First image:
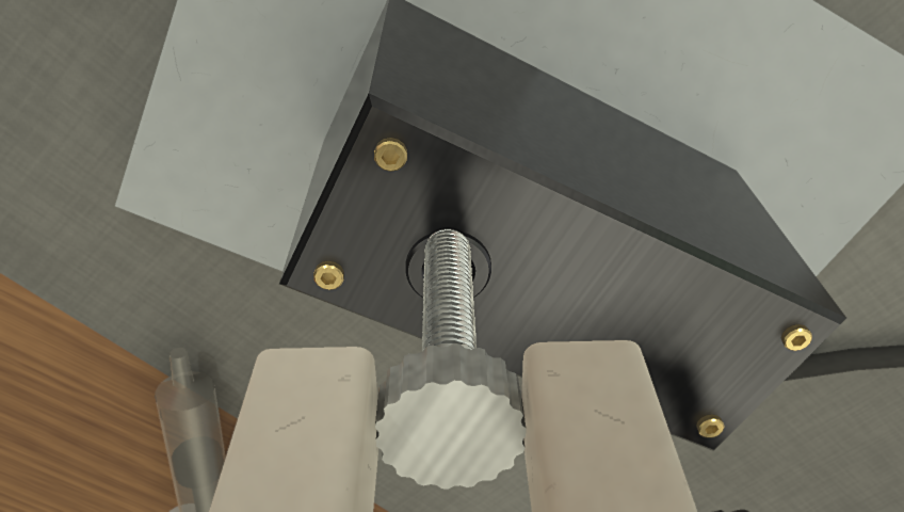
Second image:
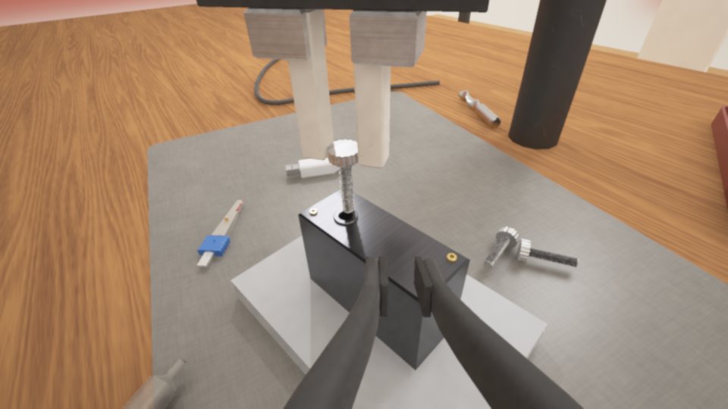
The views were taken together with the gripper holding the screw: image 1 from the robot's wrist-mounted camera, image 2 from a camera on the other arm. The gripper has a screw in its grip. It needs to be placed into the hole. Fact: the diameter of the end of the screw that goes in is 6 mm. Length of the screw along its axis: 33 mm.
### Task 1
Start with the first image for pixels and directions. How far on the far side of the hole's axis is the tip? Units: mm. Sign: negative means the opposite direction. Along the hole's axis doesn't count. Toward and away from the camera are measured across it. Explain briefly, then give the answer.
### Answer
The first image: tip at [447, 247], hole at [448, 272]
The second image: tip at [348, 209], hole at [345, 215]
Let g be the gap along the axis, d the offset away from the first image's camera, and s the offset to the right in the first image
s ≈ -0.1 mm
In the first image it looks -3.2 mm out along the axis: 0.56 g + 0.83 d = -3.2
In the second image it looks 2.9 mm out along the axis: 0.77 g - 0.59 d - 0.24 s = 2.9
Solving: g = 0.5 mm, d = -4.2 mm
=> -4.2
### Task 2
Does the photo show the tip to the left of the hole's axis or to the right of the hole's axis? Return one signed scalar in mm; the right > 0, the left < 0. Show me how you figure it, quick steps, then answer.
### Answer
Tip at [447, 247], hole at [448, 272]
Gap along the axis ≈ 0.5 mm
Pushed straight in, it lands at [447, 245]
Its miss has a component of 0.6 px to the left
Scale that way ≈ 7.49 px/mm
Offset = 0.6 / 7.49 = 0.1 mm
=> -0.1
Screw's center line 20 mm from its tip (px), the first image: [449, 346]
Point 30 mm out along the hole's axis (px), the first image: [451, 439]
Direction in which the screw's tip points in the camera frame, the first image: [-0.01, -0.55, 0.84]
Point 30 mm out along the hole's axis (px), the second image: [341, 160]
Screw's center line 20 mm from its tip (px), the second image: [345, 174]
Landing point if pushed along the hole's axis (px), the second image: [348, 209]
